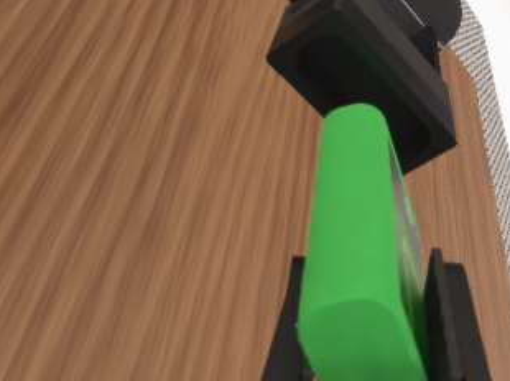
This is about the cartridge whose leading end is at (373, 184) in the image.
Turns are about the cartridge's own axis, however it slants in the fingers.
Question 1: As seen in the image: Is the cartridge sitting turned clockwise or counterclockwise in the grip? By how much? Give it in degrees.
Counterclockwise, 21°

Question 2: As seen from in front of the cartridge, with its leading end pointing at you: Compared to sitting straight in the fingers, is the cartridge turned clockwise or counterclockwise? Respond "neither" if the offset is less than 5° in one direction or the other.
Clockwise
